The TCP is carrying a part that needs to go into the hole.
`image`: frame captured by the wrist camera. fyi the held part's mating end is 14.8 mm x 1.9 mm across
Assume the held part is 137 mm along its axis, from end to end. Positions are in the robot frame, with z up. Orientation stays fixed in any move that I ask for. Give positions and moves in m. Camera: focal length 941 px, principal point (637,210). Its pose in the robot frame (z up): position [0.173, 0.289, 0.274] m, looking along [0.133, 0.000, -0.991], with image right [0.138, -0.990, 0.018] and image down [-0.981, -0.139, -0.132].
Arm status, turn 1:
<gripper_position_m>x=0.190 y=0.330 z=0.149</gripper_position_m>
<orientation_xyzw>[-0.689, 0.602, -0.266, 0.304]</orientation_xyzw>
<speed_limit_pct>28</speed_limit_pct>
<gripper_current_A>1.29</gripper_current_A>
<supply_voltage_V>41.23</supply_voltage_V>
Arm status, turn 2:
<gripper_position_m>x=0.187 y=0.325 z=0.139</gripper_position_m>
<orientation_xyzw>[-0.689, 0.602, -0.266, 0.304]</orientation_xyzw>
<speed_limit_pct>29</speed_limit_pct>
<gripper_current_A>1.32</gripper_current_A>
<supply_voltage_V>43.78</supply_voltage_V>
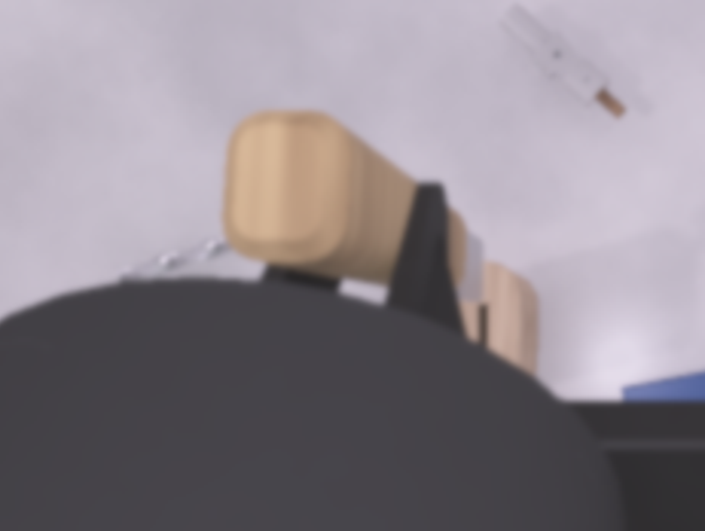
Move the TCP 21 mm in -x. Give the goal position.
x=0.166 y=0.325 z=0.139

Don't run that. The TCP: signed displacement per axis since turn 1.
x=-0.003 y=-0.005 z=-0.010

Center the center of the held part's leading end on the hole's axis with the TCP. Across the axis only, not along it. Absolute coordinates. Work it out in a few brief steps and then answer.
Now at x=0.187 y=0.325 z=0.139
Move by x=-0.015 y=-0.001 z=0.000
x: 0.187 - 0.015 = 0.172
y: 0.325 - 0.001 = 0.324
z: 0.139 + 0.000 = 0.139
Final answer: x=0.172 y=0.324 z=0.139
